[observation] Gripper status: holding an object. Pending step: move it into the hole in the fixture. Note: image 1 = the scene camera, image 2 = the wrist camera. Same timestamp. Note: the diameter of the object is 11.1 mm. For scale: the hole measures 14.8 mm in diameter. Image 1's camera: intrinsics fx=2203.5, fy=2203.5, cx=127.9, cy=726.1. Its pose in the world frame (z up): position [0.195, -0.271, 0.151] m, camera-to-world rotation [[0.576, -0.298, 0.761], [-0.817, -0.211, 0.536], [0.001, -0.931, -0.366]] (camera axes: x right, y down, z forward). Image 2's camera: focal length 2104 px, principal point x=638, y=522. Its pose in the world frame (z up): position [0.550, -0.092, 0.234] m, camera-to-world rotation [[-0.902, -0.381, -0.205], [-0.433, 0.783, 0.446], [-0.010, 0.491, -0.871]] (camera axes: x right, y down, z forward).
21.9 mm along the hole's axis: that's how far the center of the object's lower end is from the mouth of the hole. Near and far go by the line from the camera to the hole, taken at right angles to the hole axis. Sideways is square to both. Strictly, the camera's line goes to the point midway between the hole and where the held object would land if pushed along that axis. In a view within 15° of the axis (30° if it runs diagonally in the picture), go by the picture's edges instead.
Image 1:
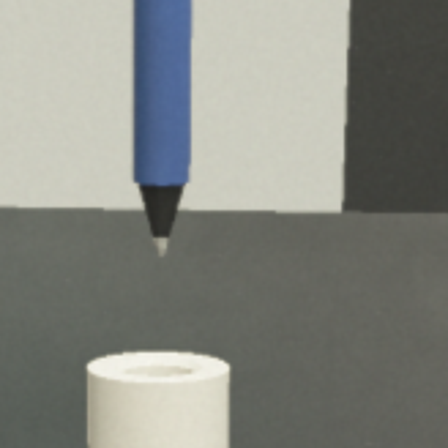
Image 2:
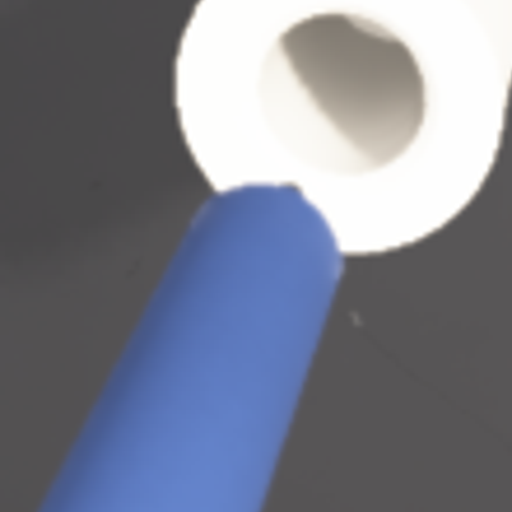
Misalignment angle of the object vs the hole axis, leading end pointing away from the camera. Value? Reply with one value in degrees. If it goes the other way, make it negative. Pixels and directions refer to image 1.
0
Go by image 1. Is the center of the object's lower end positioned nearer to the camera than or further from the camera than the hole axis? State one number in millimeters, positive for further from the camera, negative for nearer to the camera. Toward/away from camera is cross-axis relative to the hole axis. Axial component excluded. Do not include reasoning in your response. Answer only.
0.5
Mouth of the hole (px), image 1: x=158, y=367
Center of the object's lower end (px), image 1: x=161, y=254
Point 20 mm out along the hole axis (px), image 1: x=158, y=264
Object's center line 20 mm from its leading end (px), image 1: x=161, y=148
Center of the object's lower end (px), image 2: x=294, y=186
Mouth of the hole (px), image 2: x=340, y=100
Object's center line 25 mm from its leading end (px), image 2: x=237, y=317
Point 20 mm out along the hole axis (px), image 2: x=305, y=181
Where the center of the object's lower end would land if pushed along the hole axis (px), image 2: x=332, y=96
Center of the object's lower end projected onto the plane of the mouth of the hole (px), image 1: x=160, y=366
